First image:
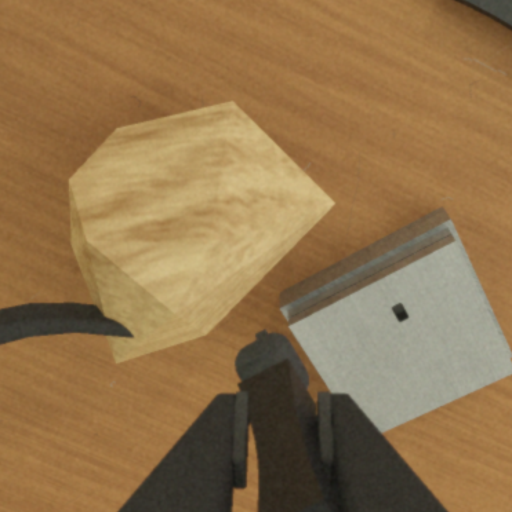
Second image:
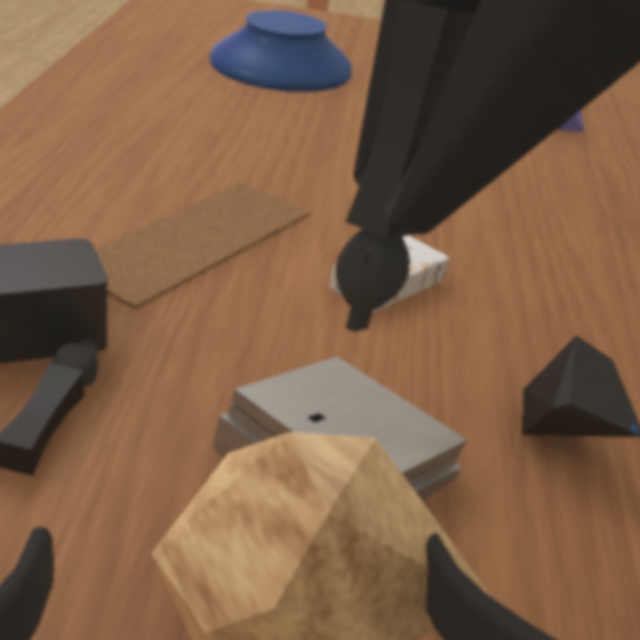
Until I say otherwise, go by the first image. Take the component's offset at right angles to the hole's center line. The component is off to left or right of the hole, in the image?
Left

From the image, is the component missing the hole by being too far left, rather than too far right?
Yes

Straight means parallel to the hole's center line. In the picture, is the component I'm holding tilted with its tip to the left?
Yes

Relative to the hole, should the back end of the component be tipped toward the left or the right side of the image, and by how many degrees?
Toward the left side, 5.3 degrees

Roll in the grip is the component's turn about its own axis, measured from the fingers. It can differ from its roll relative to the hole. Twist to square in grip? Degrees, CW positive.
+27.5°

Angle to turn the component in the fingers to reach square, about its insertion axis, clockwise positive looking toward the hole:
+27.5°

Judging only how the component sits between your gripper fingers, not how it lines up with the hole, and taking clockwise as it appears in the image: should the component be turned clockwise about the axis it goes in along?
Yes

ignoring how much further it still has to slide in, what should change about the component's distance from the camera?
make it farther
